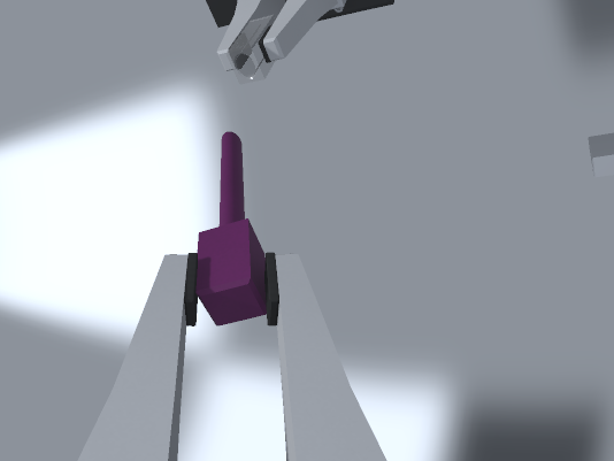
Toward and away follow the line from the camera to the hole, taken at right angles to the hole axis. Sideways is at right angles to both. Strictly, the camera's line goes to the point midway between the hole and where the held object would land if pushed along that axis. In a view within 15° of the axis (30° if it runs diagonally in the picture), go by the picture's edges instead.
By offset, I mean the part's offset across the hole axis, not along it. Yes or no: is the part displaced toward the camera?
No
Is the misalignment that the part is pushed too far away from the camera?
Yes
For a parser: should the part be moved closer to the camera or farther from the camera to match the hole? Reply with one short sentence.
It should be moved closer to the camera.
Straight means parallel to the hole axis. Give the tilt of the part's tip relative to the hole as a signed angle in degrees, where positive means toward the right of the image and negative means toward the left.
-14°
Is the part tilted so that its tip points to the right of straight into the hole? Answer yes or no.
no
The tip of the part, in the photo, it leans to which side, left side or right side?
left
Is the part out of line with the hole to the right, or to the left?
right
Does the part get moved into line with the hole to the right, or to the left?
left
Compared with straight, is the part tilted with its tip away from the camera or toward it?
It's tilted with its tip away from the camera.
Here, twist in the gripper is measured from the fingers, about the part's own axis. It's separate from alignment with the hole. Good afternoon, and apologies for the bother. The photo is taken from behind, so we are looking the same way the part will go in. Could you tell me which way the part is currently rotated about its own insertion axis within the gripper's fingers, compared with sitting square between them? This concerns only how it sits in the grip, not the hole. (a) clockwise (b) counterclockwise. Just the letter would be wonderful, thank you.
b
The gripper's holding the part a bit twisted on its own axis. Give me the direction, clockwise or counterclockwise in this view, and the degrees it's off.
Counterclockwise, 20°
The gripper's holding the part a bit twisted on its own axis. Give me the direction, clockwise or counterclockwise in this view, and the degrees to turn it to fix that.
Clockwise, 20°
